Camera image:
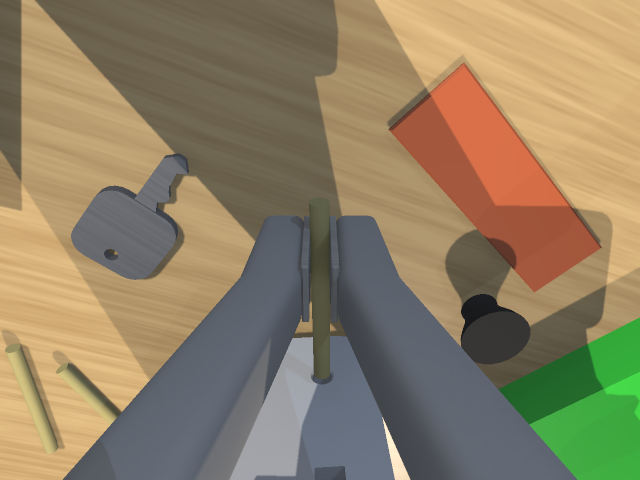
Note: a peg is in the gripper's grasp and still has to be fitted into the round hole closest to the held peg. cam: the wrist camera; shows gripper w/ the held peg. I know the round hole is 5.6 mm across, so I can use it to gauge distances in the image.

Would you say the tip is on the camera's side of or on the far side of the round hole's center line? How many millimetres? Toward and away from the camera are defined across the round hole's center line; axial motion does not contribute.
Camera's side, 2.8 mm
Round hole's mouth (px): (322, 375)
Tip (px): (321, 372)
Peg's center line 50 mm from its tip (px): (319, 209)
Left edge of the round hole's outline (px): (312, 375)
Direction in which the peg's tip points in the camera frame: [0.01, 0.86, 0.52]
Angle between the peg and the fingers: 85.8 degrees
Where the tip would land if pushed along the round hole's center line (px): (322, 383)
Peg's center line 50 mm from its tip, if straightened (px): (316, 207)
